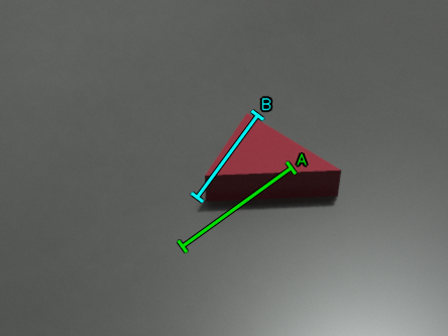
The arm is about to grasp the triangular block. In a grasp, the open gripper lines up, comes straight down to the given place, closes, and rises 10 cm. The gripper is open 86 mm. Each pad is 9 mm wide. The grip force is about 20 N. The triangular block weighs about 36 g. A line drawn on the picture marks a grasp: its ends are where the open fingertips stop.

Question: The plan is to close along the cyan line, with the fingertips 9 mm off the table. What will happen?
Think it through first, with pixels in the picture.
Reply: Open fingertips: [197, 197] and [257, 115]
Way in: clear.
The fingers overlap it by 10 mm from their tips.
Width at the pads: 63 mm
Once gripped, the pads press on it head-on.
Weight: about 36 g
Center of mass: [263, 164], 22 mm horizontally from the middle of where it's gripped
The pads can hold that.
Answer: It's held firmly, and lifts cleanly.
